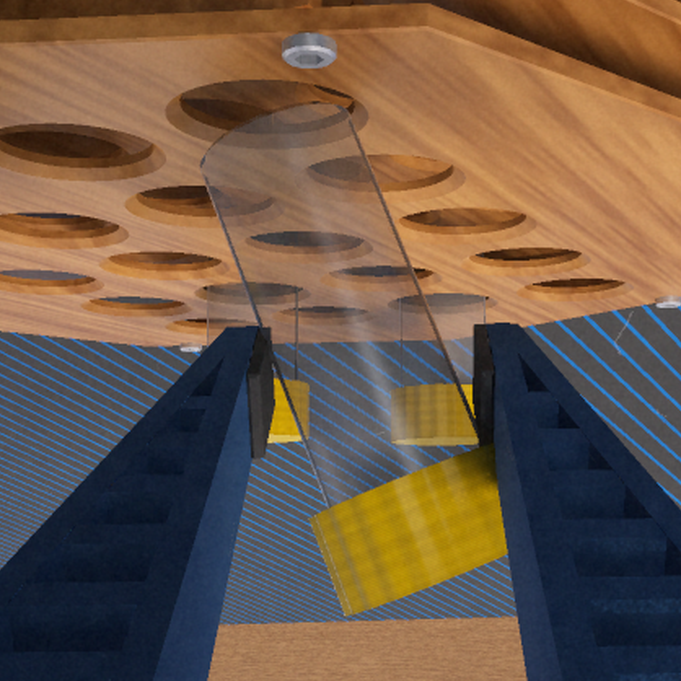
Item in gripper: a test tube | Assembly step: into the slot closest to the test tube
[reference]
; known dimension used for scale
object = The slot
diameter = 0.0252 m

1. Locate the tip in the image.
(273, 137)
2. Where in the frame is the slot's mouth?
(267, 117)
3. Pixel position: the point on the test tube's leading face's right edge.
(339, 115)
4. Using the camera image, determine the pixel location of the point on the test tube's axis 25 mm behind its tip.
(336, 297)
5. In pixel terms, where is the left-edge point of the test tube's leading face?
(205, 159)
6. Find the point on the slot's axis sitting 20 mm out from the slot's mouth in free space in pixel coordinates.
(266, 252)
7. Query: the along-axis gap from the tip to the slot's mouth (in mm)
3.8
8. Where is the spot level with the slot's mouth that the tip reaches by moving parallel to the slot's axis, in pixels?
(273, 112)
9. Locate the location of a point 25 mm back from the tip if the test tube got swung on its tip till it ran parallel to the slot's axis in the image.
(271, 310)
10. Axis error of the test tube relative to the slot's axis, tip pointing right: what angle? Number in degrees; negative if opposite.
-21
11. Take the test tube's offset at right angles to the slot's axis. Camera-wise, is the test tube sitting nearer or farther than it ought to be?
nearer
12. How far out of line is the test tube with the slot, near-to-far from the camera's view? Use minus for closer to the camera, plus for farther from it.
-2.2 mm
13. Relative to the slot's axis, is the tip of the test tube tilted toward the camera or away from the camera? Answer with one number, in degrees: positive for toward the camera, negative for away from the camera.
-3
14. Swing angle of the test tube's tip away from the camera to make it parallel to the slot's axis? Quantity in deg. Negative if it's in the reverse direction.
-3
